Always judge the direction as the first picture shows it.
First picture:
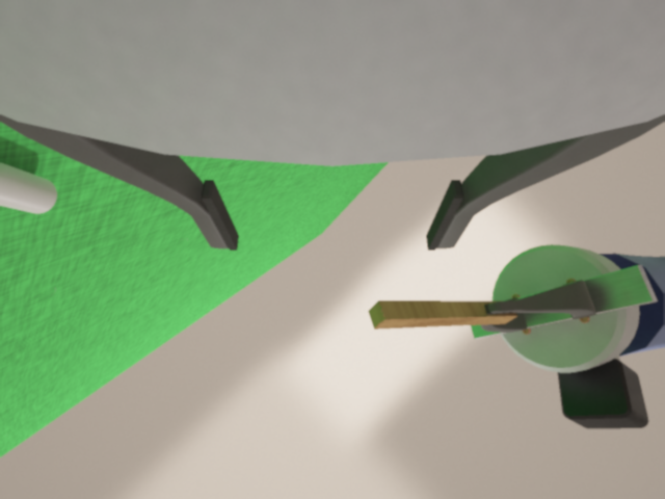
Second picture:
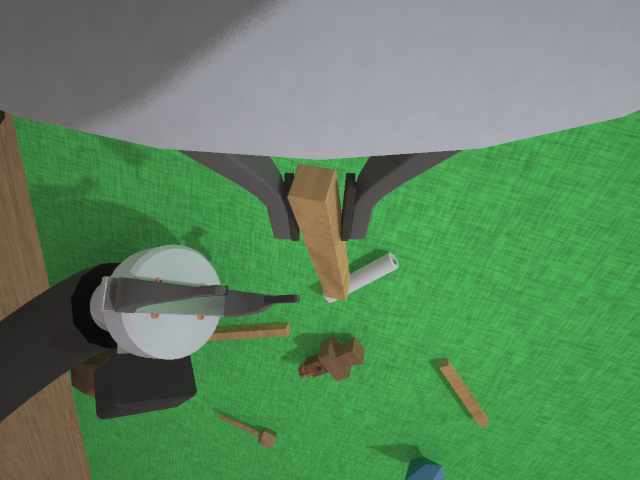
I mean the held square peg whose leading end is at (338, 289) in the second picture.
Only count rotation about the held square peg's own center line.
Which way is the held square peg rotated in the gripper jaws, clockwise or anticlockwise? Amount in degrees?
Anticlockwise, 15°

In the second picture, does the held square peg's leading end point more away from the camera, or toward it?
Away

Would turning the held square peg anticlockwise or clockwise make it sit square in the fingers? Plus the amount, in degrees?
Clockwise, 15°
